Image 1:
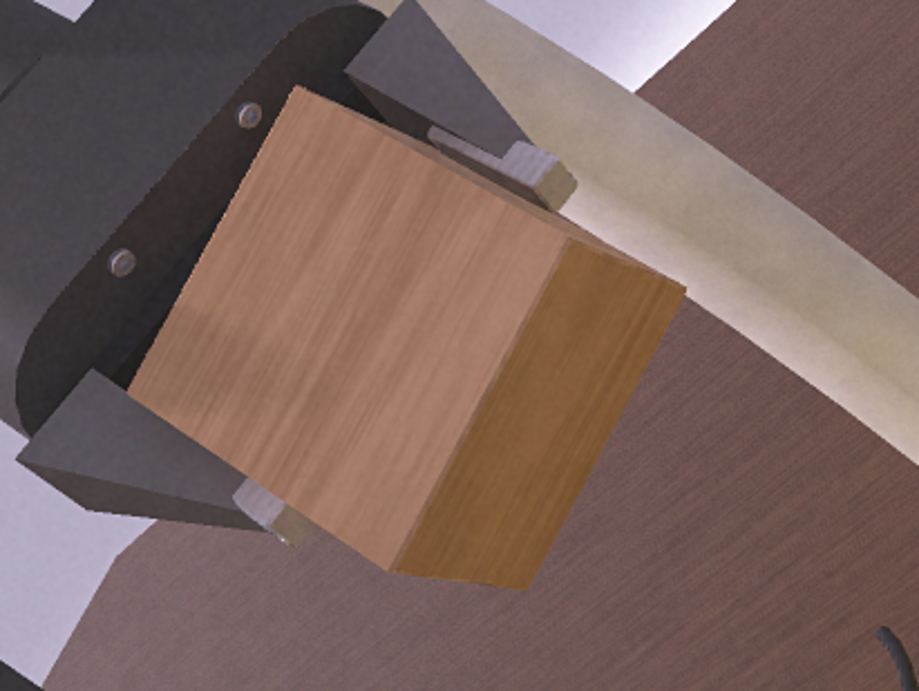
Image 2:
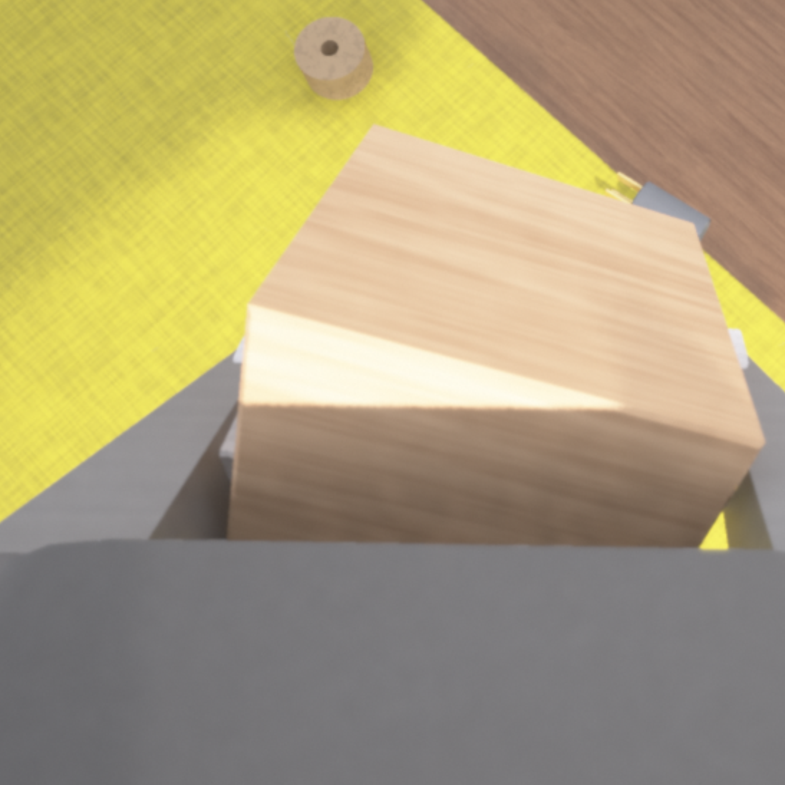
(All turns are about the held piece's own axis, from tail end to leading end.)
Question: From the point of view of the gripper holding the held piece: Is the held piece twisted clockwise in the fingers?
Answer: yes
